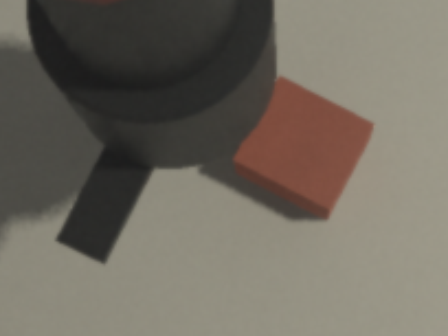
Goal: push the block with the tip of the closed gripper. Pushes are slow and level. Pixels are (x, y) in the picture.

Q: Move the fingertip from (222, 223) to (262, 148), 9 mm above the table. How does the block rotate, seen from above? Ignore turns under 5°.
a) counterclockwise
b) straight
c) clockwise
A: c
